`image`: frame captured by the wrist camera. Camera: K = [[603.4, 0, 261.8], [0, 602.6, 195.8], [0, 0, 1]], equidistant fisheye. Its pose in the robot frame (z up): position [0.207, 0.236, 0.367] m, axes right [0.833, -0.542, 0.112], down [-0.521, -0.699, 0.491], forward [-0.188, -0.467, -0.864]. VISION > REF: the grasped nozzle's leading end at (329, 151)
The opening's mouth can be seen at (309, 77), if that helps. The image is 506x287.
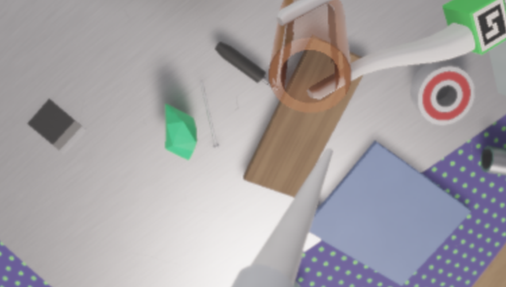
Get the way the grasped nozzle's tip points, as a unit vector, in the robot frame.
[0.42, -0.14, -0.90]

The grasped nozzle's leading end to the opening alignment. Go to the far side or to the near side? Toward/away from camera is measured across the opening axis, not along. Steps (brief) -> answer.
Tip at (329, 151), opening at (309, 77)
Gap along the axis ≈ 29.6 mm
Pushed straight in, it lands at (328, 96)
Its miss has a component of 19.0 px to the far side
Scale that way ≈ 3.12 px/mm
Offset = 19.0 / 3.12 = 6.1 mm
So: near side

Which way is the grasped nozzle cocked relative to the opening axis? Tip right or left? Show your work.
Tip at (329, 151)
30 mm back along its center line: (295, 224)
If it were straight, that would be at (330, 229)
The difference has a component of 34.8 px left
At about 4.84 px/mm, that's 34.8 / 4.84 = 7.2 mm
Its tail end leans asin(7.2 / 30) = 14° that way, so its tip points right
So: right

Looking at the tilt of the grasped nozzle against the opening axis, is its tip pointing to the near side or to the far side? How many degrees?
1 degree to the far side

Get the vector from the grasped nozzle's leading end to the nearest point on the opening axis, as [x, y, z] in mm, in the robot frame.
[-1.4, 7.9, -0.3]

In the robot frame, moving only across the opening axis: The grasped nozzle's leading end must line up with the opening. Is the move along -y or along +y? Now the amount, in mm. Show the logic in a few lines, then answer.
Move right ≈ -5.3 mm, along [0.84, -0.51, 0.20]
Move to the far side ≈ -6.1 mm, along [-0.49, -0.86, -0.12]
y: -5.3 × -0.51 + -6.1 × -0.86 = 7.9 mm
So: 7.9 mm +y

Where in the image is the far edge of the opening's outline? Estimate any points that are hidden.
(309, 103)

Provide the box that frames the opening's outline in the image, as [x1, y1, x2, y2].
[280, 49, 339, 103]

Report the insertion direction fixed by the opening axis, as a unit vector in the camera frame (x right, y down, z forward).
[0.08, -0.60, 0.80]

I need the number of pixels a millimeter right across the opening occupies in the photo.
3.5

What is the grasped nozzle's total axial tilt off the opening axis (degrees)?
14
